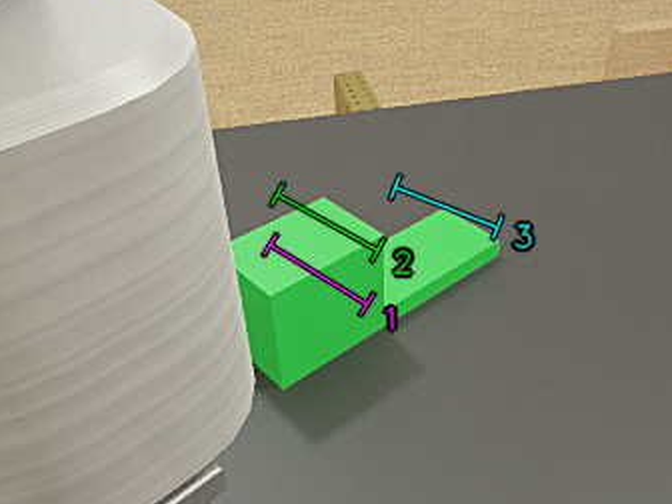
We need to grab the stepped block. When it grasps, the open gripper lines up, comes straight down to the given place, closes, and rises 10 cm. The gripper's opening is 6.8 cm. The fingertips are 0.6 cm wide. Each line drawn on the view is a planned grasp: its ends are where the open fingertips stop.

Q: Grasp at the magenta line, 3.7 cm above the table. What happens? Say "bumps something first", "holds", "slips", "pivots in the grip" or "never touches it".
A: holds
